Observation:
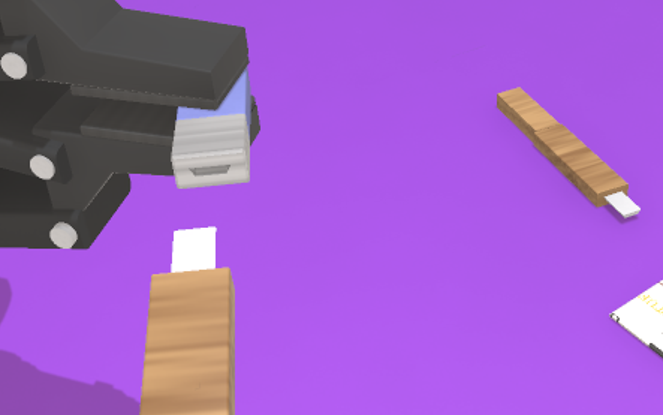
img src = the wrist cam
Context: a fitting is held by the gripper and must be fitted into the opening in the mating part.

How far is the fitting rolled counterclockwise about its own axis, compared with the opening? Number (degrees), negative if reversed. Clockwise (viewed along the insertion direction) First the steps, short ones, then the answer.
Across its leading end, its midline runs from (175, 233) to (216, 229)
Matched to the opening, that would run from (175, 233) to (216, 229)
So it's rolled about 0°
Answer: 0
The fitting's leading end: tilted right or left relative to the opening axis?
left
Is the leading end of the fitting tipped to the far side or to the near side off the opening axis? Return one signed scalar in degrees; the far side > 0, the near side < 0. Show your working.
If it were straight, the fitting would be seen about 41° from end-on
It's seen about 51° from end-on
Its back end leans 51 - 41 = 10° to the far side, so its leading end points to the near side
Answer: -10
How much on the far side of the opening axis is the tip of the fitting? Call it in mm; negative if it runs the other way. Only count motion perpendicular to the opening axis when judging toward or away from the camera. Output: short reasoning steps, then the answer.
Leading end at (195, 231), opening at (210, 170)
Gap along the axis ≈ 10.6 mm
Pushed straight in, it lands at (200, 180)
Its miss has a component of 10.5 px to the far side
Scale that way ≈ 5.71 px/mm
Offset = 10.5 / 5.71 = 1.8 mm
Answer: 1.8
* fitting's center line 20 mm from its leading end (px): (189, 372)
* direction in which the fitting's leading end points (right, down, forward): [-0.01, -0.58, 0.81]
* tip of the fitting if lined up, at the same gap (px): (206, 221)
